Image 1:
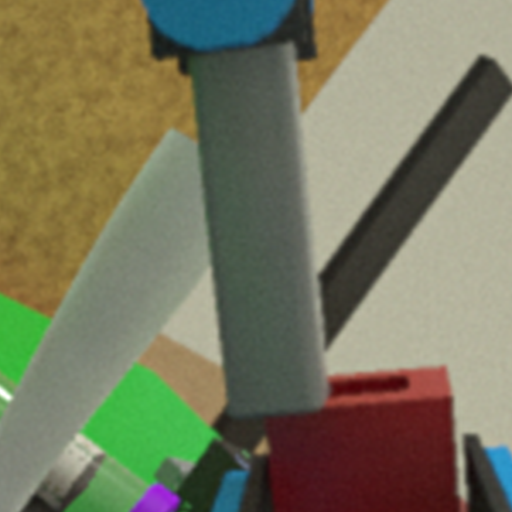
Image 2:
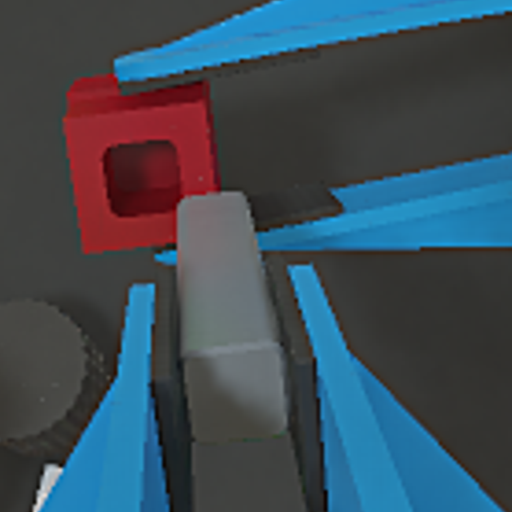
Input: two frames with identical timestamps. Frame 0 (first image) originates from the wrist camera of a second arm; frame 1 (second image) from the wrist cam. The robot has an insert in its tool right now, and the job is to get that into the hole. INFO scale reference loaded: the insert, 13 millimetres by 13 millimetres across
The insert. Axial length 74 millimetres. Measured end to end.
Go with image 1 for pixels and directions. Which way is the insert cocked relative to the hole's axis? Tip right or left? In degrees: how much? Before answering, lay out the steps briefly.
Tip at (280, 407)
30 mm back along its center line: (256, 187)
If it were straight, that would be at (256, 187)
The difference has a component of 0.0 px right
At about 7.52 px/mm, that's 0.0 / 7.52 = 0.0 mm
Its rear end leans asin(0.0 / 30) = 0° that way
=> 0 deg
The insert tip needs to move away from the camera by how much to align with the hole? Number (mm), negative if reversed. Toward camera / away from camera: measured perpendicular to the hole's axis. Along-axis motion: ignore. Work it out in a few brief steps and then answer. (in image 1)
Image 1: tip at (280, 407), hole at (362, 386)
Image 2: tip at (215, 226), hole at (142, 178)
Let g be the gap along the axis, d the offset away from image 1's camera, and s the offset to the right in image 1
s ≈ -11.9 mm
In image 1 it looks -1.8 mm out along the axis: 0.98 g + 0.17 d + 0.01 s = -1.8
In image 2 it looks 14.5 mm across the axis (right is positive): -0.93 d - 0.36 s = 14.5
Solving: g = 0.2 mm, d = -11.0 mm
=> 11.0
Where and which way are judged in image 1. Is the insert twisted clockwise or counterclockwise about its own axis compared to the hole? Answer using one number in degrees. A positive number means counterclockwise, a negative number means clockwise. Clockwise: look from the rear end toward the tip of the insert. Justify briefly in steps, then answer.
Across its tip, its midline runs from (238, 410) to (322, 404)
Matched to the hole, that would run from (238, 410) to (322, 404)
So it's rolled about 0°
=> 0
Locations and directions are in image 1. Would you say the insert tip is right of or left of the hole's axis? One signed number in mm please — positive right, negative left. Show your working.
Tip at (280, 407), hole at (362, 386)
Gap along the axis ≈ 0.2 mm
Pushed straight in, it lands at (280, 408)
Its miss has a component of 83.5 px left
Scale that way ≈ 7.04 px/mm
Offset = 83.5 / 7.04 = 11.9 mm
=> -11.9
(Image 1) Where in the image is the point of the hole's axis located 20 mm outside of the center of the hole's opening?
(349, 251)
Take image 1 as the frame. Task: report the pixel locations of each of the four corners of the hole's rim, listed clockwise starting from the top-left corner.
(319, 381), (409, 374), (409, 391), (310, 399)
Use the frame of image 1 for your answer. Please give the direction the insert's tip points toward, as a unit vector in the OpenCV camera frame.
[0.10, 0.97, 0.23]
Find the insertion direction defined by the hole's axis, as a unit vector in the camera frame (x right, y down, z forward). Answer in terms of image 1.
[0.10, 0.97, 0.23]
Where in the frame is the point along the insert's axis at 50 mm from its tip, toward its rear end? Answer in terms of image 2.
(227, 324)
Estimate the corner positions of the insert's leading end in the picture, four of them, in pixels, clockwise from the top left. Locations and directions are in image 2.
(180, 200), (242, 192), (249, 252), (188, 259)
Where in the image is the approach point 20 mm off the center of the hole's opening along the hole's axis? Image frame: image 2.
(139, 206)
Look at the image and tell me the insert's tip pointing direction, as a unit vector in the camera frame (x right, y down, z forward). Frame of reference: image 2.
[0.01, -0.31, 0.95]
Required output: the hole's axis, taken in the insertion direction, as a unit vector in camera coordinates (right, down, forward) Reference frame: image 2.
[0.01, -0.31, 0.95]
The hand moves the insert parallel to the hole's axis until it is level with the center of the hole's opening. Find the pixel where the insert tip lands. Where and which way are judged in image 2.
(215, 226)
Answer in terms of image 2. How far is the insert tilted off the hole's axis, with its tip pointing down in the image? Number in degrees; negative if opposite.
0
